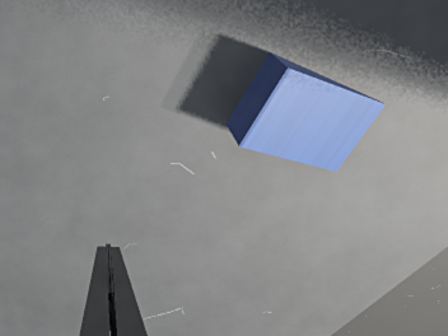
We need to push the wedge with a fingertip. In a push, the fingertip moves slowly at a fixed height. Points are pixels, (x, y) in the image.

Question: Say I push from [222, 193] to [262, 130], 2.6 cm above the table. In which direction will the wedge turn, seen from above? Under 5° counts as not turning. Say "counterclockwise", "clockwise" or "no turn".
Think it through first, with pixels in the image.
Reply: In the image, it goes mostly up.
The center of mass is at [294, 113]. Projected to the push's height, it's at [302, 122].
The push's line passes left of the center of mass.
Pushing up, left of the center of mass, turns it clockwise.
Answer: clockwise
